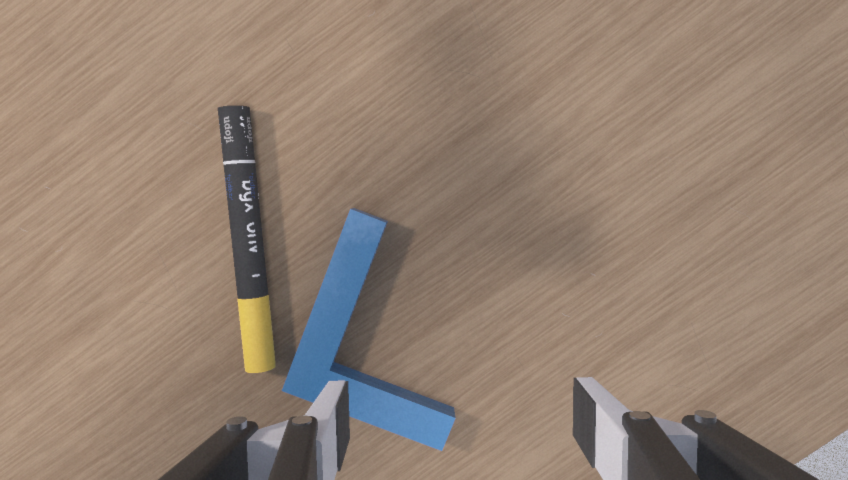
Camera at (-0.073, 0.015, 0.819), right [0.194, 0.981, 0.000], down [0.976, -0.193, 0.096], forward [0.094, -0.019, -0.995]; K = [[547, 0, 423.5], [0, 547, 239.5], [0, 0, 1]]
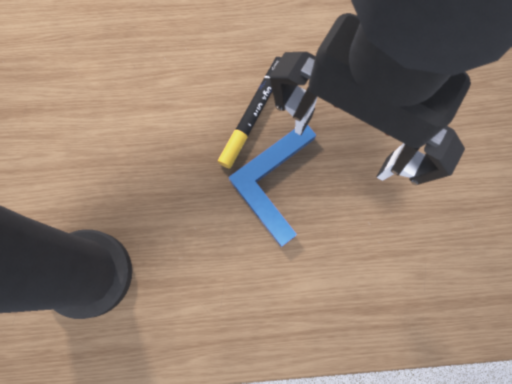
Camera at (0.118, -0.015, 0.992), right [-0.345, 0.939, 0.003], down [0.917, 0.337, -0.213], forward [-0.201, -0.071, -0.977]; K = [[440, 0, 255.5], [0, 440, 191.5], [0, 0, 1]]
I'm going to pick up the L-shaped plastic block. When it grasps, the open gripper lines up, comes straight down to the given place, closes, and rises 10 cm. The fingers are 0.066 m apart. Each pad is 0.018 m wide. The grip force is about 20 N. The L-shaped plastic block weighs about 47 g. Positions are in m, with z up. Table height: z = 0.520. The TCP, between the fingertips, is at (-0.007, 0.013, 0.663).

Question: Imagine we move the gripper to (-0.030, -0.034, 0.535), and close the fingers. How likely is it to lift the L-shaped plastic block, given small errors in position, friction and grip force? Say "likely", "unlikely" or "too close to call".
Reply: too close to call

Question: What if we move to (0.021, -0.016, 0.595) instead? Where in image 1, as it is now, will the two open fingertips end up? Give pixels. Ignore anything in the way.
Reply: (316, 421) and (471, 419)

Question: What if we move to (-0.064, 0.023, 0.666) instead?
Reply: (338, 216) and (573, 213)

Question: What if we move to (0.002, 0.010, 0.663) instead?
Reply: (345, 442) and (567, 439)

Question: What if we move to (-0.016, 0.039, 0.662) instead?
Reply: (426, 364) and (650, 361)

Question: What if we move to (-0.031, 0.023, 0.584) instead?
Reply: (385, 280) and (537, 277)

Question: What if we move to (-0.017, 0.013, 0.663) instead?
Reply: (342, 377) and (567, 374)
